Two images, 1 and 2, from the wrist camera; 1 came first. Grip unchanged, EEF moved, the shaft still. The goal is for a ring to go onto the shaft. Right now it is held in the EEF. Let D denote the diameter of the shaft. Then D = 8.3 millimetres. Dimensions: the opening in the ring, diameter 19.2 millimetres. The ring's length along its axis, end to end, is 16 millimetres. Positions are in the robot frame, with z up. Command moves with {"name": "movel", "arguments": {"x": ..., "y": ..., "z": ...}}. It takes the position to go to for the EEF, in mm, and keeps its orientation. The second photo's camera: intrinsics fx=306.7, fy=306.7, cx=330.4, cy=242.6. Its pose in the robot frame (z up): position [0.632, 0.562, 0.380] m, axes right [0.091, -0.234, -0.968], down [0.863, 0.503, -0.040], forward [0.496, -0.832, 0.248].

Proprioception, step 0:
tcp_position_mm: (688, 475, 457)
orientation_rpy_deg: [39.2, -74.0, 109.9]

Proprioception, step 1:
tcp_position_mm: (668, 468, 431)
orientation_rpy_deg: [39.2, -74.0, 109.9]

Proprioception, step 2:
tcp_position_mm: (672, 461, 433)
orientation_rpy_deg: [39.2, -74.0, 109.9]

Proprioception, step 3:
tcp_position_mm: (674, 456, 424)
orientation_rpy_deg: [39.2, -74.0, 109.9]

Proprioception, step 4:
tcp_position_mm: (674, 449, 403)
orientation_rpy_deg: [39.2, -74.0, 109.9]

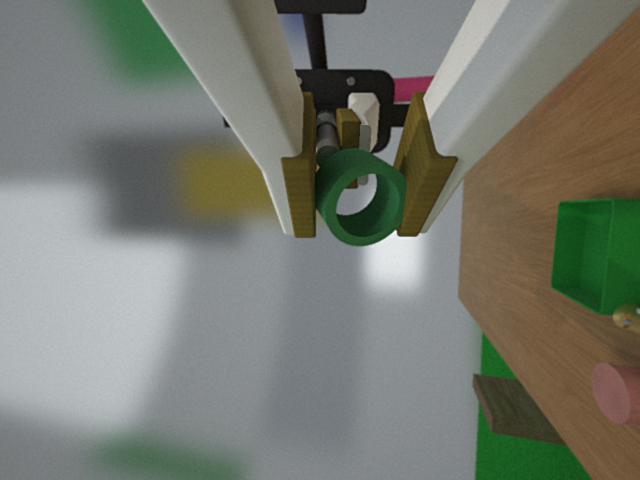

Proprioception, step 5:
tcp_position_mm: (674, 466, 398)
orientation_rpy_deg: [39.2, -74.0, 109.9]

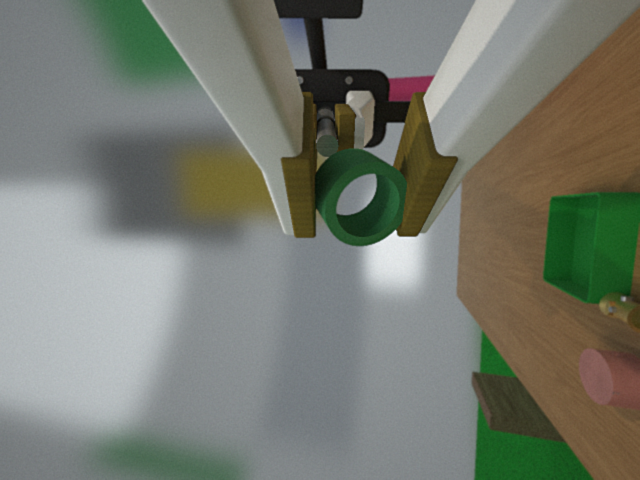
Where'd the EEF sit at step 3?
(674, 456, 424)
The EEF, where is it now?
(674, 466, 398)
